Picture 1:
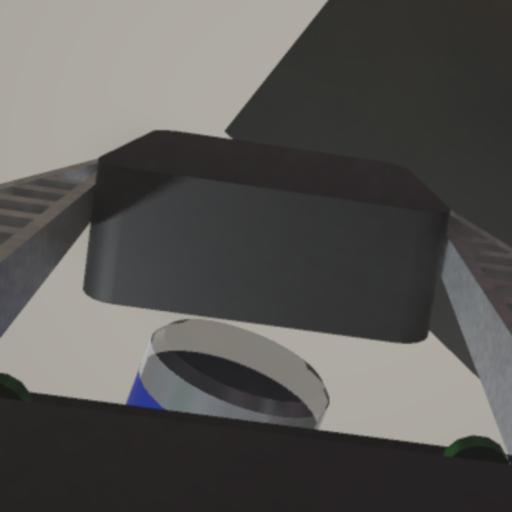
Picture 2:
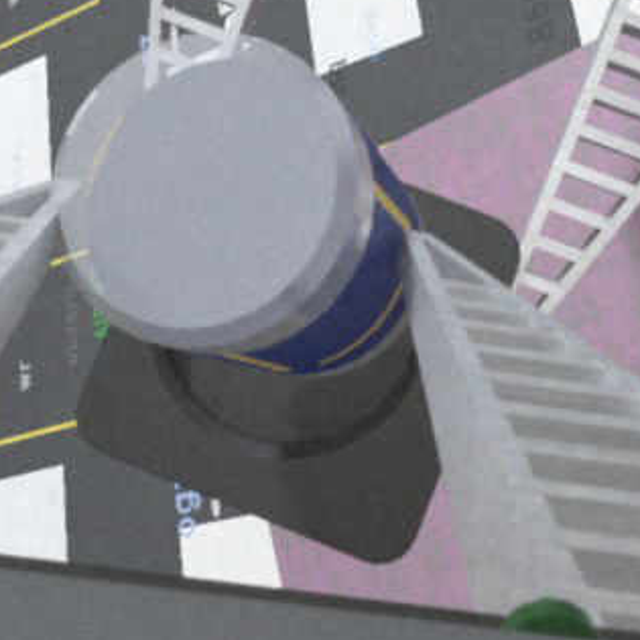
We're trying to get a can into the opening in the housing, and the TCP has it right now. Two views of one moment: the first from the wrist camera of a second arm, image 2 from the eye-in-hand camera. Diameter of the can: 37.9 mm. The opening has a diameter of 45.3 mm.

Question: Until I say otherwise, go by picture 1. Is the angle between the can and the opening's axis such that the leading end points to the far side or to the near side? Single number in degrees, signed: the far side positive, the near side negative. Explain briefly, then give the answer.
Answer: Leading end at (245, 357)
10 mm back along its center line: (227, 402)
If it were straight, that would be at (238, 404)
The difference has a component of 1.2 px to the near side
At about 2.33 px/mm, that's 1.2 / 2.33 = 0.5 mm
Its tail end leans asin(0.5 / 10) = 3° that way, so its leading end points to the far side
Answer: 3
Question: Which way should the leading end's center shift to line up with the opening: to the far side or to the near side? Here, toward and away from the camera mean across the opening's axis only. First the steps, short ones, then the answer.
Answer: Leading end at (245, 357), opening at (249, 273)
Gap along the axis ≈ 14.0 mm
Pushed straight in, it lands at (255, 290)
Its miss has a component of 15.6 px to the near side
Scale that way ≈ 1.48 px/mm
Offset = 15.6 / 1.48 = 10.5 mm
Answer: Far side
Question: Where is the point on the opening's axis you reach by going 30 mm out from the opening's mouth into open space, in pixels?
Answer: (230, 406)
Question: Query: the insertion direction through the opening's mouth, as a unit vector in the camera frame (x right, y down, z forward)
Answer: [0.15, -0.98, -0.12]
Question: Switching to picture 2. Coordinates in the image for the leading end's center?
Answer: (314, 260)
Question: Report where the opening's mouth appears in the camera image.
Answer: (287, 315)
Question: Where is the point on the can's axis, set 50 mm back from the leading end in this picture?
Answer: (212, 193)
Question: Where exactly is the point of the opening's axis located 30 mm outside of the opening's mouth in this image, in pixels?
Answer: (269, 318)
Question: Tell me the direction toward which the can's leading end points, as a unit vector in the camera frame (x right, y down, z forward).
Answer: [0.23, 0.23, 0.95]
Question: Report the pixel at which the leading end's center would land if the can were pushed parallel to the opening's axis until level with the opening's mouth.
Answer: (319, 262)
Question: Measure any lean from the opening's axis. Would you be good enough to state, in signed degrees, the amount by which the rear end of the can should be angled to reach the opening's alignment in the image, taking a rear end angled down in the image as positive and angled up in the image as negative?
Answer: +7°
